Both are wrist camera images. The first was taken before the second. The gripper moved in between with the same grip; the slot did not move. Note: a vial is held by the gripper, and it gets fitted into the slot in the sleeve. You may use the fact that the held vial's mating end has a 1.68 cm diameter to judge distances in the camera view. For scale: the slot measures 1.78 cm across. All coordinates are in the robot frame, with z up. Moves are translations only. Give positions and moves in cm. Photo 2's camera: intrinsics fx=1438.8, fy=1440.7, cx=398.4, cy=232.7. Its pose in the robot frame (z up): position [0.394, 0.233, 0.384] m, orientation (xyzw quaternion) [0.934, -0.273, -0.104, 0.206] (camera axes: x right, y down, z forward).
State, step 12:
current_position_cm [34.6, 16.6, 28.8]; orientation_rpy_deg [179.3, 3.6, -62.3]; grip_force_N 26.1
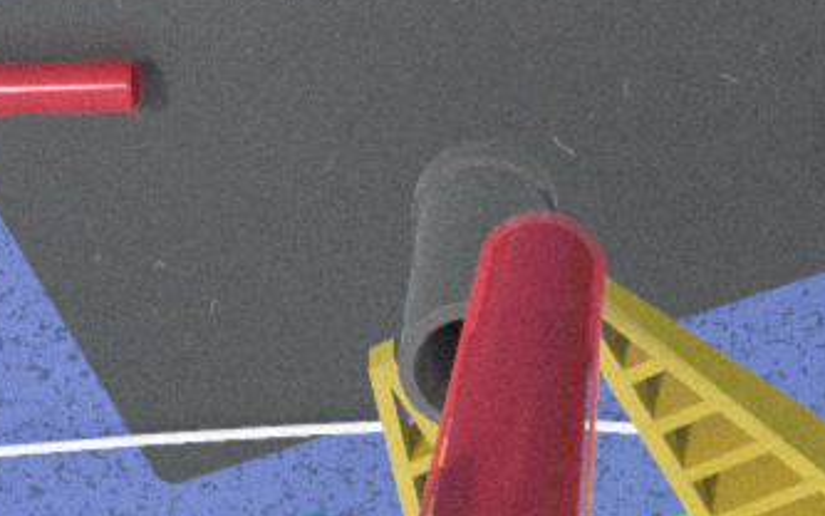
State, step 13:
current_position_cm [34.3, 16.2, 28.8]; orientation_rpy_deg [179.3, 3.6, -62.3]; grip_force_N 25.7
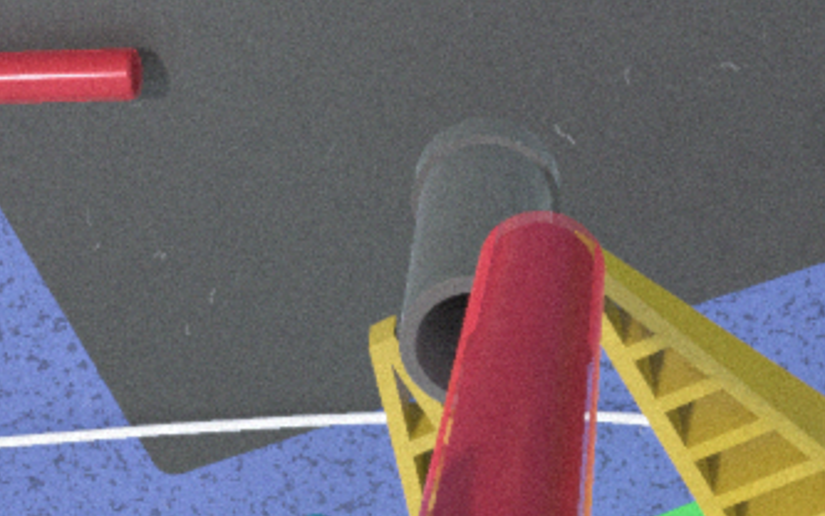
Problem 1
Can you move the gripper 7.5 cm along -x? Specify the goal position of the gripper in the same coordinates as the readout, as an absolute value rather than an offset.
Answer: [26.8, 16.2, 28.8]

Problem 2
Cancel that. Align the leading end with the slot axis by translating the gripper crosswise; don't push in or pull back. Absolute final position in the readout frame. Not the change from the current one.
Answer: [32.7, 15.3, 28.8]

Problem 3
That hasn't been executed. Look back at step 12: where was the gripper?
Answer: [34.6, 16.6, 28.8]

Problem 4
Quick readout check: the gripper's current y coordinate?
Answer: 16.2 cm
